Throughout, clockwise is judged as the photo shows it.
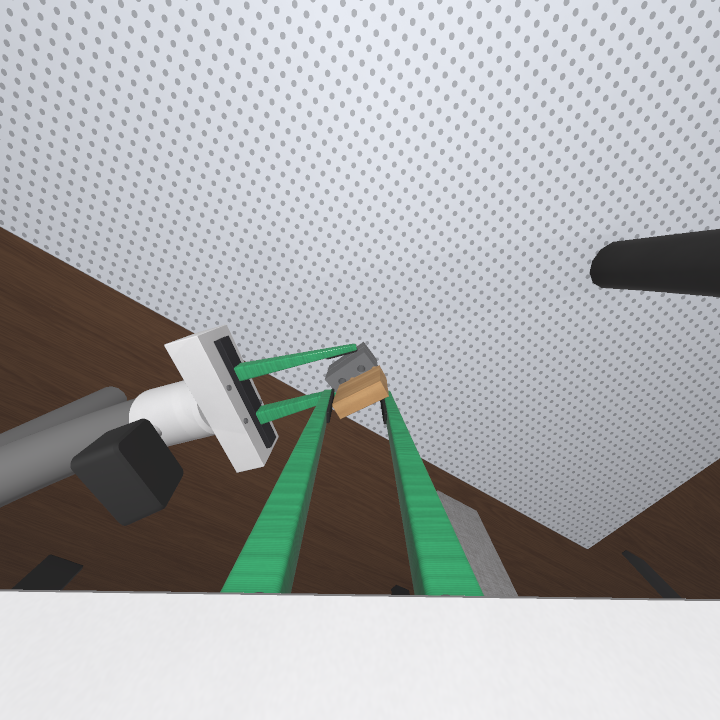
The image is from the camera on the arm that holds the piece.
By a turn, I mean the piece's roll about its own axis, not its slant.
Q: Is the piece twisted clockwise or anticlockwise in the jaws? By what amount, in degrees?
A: anticlockwise, 30°
